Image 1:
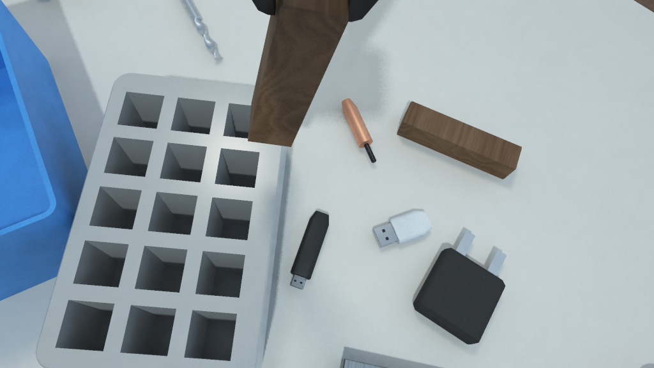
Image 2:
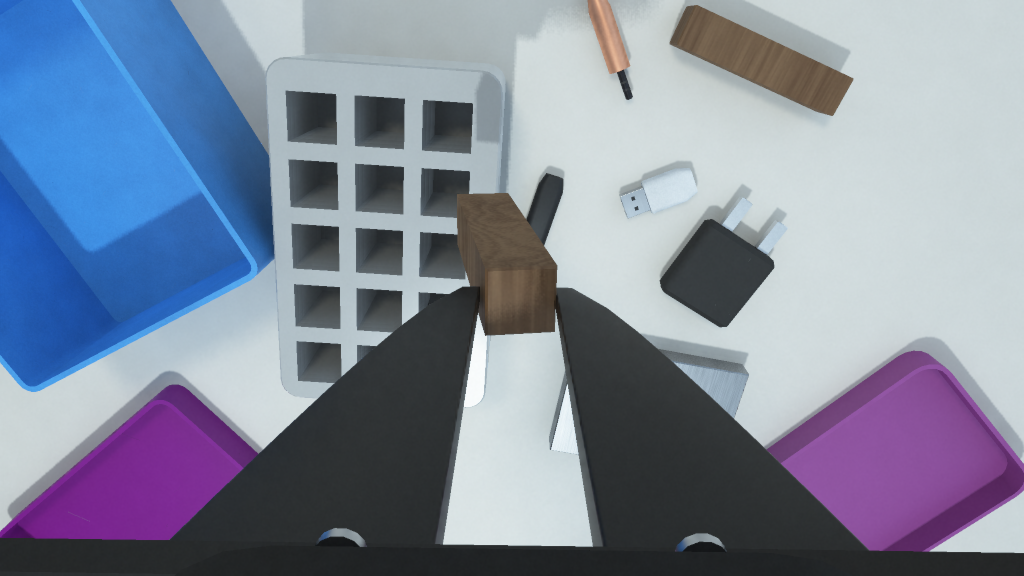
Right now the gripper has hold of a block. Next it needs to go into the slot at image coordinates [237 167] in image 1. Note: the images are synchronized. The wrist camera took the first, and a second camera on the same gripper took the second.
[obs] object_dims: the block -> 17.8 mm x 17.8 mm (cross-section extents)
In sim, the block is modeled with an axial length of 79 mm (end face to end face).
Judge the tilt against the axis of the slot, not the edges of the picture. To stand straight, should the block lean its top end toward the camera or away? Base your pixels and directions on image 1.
away
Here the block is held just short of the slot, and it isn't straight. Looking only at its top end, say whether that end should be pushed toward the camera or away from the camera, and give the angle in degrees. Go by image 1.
Away from the camera, 3°
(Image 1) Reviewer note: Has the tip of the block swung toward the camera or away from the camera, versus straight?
The tip has swung 3° away from the camera.
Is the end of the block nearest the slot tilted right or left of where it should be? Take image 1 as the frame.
left
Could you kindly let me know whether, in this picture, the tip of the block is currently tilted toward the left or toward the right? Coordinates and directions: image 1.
The tip is tilted toward the left.
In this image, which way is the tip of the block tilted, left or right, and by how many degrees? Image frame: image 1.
Left, 9 degrees
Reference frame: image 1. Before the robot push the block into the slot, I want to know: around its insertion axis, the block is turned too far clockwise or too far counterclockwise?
Too far counterclockwise
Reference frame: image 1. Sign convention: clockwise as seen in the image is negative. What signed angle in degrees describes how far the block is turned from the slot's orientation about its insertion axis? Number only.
3
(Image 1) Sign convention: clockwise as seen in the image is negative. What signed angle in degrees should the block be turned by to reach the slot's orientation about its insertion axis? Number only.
-3
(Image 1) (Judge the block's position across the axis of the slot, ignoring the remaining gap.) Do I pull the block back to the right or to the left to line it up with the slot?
left
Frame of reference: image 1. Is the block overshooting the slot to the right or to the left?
right
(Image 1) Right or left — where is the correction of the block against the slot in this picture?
Left
